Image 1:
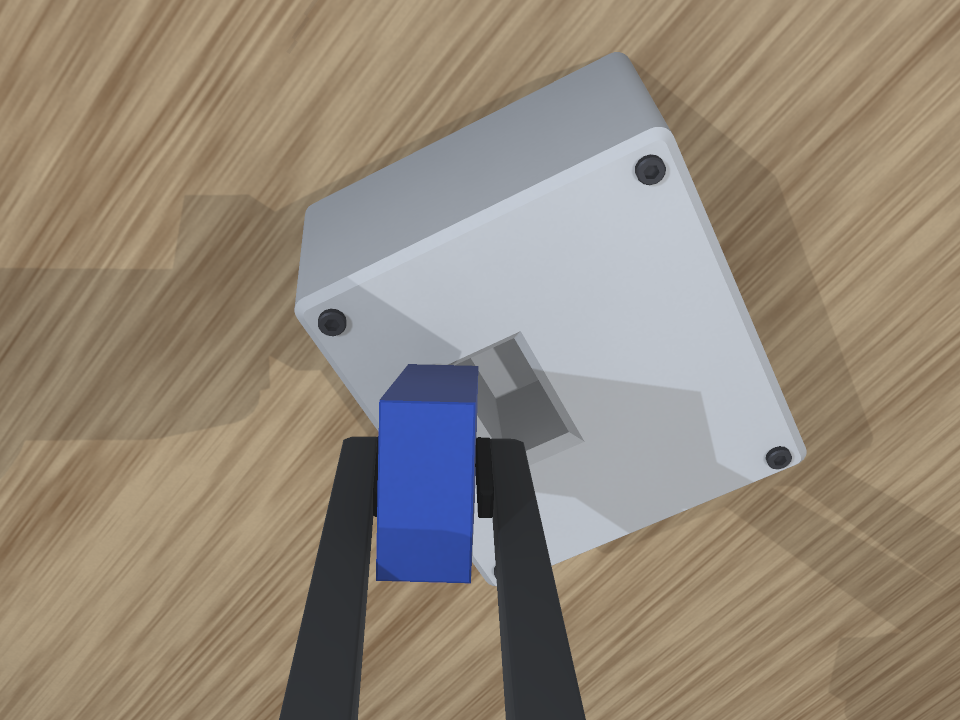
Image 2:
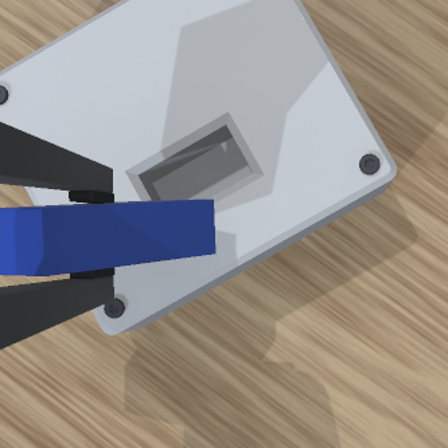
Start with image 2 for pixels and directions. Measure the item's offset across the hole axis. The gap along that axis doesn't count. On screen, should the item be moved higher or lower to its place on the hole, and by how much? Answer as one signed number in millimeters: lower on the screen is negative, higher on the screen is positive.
+13.2 mm
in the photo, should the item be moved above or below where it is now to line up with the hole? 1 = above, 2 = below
1
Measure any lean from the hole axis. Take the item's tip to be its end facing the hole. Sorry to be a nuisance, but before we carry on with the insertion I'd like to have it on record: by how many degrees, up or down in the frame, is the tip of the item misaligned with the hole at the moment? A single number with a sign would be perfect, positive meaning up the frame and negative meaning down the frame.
+6°
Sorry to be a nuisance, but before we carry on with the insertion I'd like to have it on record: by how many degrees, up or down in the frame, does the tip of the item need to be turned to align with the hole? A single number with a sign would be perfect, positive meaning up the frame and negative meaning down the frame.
-6°
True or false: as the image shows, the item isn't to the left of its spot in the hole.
False
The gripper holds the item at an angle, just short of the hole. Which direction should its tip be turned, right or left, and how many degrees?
Left, 29 degrees
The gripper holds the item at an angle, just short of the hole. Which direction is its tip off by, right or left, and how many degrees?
Right, 29 degrees
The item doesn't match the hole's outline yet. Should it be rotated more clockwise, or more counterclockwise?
It should be rotated more counterclockwise.
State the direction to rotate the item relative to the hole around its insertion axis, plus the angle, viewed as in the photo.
counterclockwise, 29°
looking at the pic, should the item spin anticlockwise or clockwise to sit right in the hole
anticlockwise
